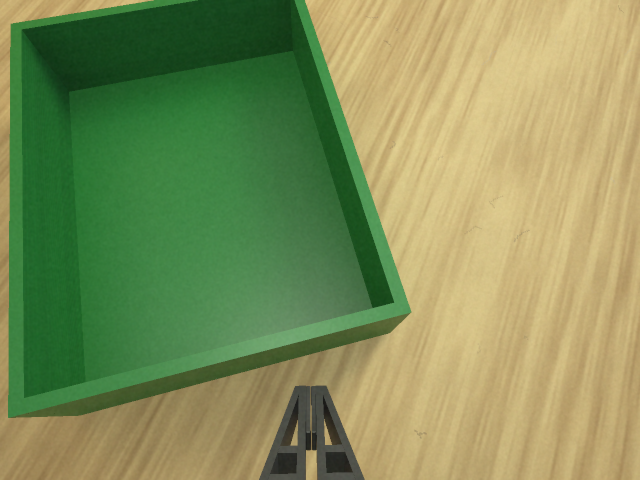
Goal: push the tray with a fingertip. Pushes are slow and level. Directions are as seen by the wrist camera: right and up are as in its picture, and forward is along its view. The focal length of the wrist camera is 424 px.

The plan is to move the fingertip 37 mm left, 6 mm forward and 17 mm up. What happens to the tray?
It slides, and turns clockwise by about 10° (seen from above).

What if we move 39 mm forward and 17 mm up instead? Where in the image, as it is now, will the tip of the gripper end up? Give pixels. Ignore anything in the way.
(313, 313)

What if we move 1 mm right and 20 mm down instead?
(314, 464)
